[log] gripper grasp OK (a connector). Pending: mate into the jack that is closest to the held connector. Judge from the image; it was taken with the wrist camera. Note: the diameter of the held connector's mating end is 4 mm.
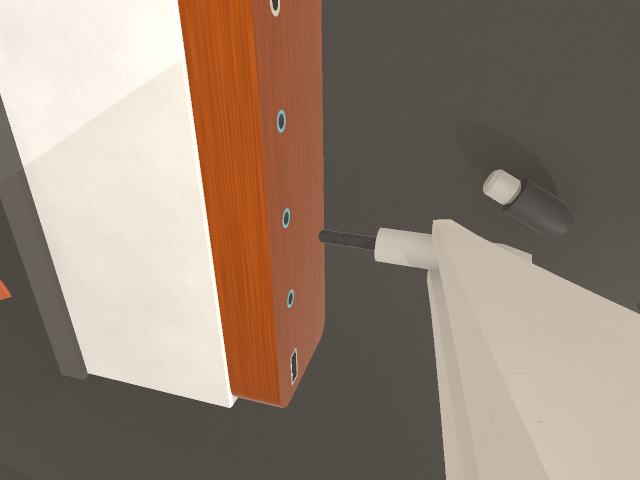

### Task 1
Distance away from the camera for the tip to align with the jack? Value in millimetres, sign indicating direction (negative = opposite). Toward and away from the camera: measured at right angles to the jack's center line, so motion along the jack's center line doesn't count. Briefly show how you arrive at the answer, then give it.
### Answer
Tip at [320, 235], jack at [286, 218]
Gap along the axis ≈ 14.2 mm
Pushed straight in, it lands at [276, 230]
Its miss has a component of 8.0 px closer to the camera
Scale that way ≈ 1.13 px/mm
Offset = 8.0 / 1.13 = 7.1 mm
So: 7.1
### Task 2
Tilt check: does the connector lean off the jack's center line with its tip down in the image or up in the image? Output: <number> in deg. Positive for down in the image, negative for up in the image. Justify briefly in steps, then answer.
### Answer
Tip at [320, 235]
30 mm back along its center line: [420, 250]
If it were straight, that would be at [420, 248]
The difference has a component of 2.2 px down in the image
At about 3.53 px/mm, that's 2.2 / 3.53 = 0.6 mm
Its back end leans asin(0.6 / 30) = 1° that way, so its tip points up in the image
So: -1
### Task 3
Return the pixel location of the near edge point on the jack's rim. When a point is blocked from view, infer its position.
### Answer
[283, 217]
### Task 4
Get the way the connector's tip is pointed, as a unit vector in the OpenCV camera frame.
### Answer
[-0.94, -0.14, 0.31]
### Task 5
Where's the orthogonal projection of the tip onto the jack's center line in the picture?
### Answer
[328, 223]
